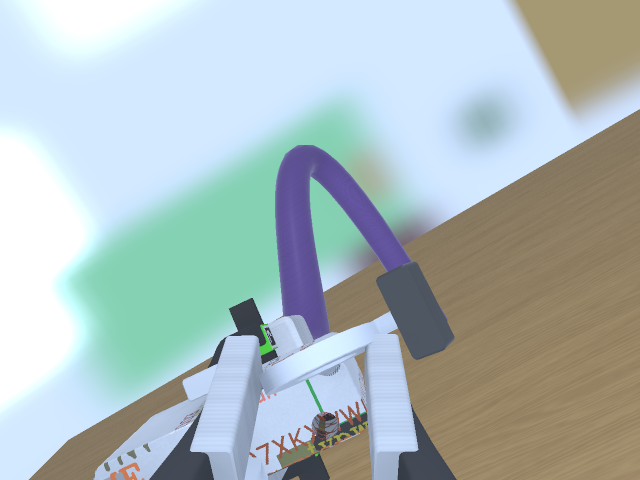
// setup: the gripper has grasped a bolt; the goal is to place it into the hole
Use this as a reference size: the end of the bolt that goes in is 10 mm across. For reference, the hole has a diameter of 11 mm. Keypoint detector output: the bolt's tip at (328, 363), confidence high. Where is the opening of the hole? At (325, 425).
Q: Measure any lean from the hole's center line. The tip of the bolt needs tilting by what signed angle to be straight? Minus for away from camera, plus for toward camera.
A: +17°
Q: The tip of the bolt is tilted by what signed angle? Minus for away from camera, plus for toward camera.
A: -17°
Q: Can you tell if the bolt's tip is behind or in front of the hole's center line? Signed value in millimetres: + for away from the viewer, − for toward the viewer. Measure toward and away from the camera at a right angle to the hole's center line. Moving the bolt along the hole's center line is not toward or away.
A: -25
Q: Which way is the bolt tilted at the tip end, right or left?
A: Right
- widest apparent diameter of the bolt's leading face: 25 px
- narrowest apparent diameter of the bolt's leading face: 24 px
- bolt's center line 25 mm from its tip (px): (324, 360)
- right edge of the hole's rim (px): (338, 426)
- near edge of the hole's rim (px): (326, 412)
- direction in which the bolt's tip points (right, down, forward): [0.06, 0.30, 0.95]
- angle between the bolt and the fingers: 45°
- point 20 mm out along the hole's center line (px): (323, 448)
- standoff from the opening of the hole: 2 mm
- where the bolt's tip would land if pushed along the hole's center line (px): (328, 362)
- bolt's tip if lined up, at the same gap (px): (325, 427)
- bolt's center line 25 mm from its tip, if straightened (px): (326, 383)
